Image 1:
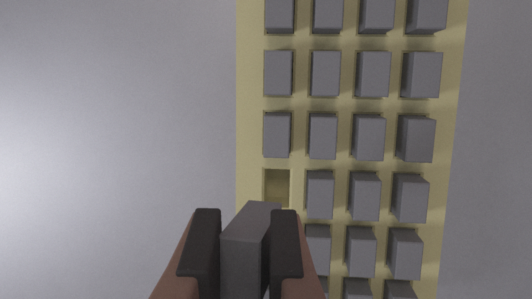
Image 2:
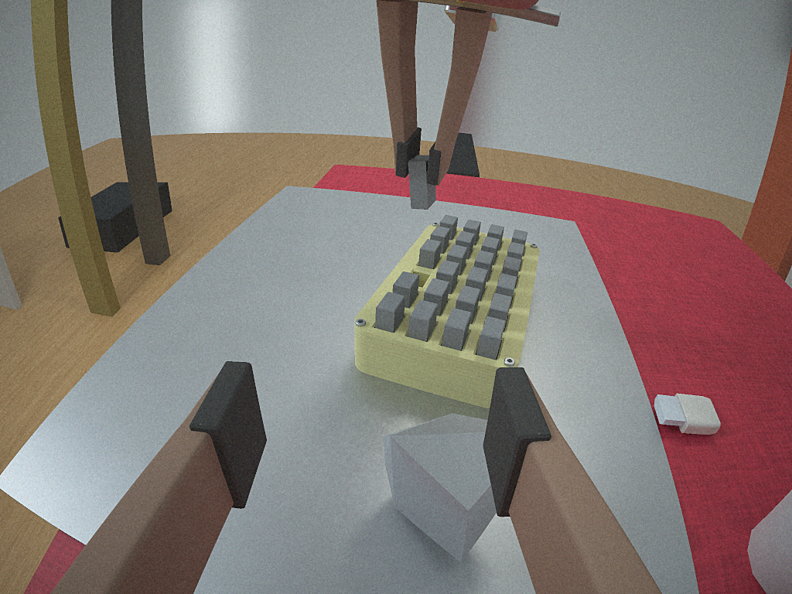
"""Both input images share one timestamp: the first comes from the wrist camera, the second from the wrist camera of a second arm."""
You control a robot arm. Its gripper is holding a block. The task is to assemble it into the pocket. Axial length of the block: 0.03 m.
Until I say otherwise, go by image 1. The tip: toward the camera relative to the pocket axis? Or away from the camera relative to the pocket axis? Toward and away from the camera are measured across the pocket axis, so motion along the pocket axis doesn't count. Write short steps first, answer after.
Image 1: tip at [265, 226], pocket at [276, 189]
Image 2: tip at [423, 204], pocket at [418, 277]
Let g be the gap along the axis, d the offset away from image 1's camera, and s the offset to the right in image 1
s ≈ -1.7 mm
In image 1 it looks 12.9 mm out along the axis: 0.29 g + 0.96 d + 0.02 s = 12.9
In image 2 it looks 46.2 mm out along the axis: 0.86 g - 0.46 d - 0.21 s = 46.2
Solving: g = 52.1 mm, d = -2.3 mm
=> toward

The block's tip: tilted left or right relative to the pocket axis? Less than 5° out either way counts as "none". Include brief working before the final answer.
Tip at [265, 226]
30 mm back along its center line: [239, 271]
If it were straight, that would be at [255, 273]
The difference has a component of 16.0 px left
At about 3.95 px/mm, that's 16.0 / 3.95 = 4.1 mm
Its back end leans asin(4.1 / 30) = 8° that way, so its tip points right
=> right
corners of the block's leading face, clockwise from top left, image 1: [250, 201], [280, 203], [279, 252], [250, 248]
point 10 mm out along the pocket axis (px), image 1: [275, 195]
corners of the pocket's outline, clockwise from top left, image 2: [414, 269], [430, 273], [422, 286], [405, 282]
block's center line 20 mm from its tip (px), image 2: [422, 174]
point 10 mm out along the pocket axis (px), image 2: [419, 265]
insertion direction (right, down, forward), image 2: [-0.05, 0.84, 0.54]
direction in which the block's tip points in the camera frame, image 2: [0.07, 0.86, 0.50]
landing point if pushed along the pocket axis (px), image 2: [417, 275]
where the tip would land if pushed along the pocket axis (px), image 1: [274, 183]
